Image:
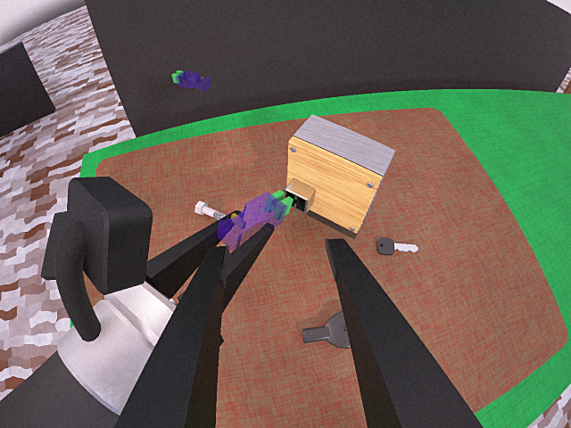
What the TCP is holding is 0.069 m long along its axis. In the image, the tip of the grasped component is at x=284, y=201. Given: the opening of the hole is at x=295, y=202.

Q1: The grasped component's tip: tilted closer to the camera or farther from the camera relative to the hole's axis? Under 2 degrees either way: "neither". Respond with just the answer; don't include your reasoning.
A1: Farther
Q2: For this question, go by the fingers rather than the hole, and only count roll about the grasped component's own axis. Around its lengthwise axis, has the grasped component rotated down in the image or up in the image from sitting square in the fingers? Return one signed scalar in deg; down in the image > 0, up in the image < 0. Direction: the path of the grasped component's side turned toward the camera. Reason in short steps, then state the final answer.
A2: Across its tip, its midline runs from x=278, y=196 to x=291, y=206
Square in the fingers, that would run from x=277, y=198 to x=291, y=204
So it's rolled about 15° down in the image
Final answer: 15
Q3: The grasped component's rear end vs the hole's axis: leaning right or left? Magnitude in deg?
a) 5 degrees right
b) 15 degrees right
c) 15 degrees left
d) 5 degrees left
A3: c
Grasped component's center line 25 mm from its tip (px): x=266, y=212
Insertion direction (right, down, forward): [0.51, -0.72, 0.46]
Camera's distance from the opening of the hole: 26.2 cm
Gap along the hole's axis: 4.0 mm
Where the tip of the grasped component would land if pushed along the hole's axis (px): x=286, y=198
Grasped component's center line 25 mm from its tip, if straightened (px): x=269, y=222
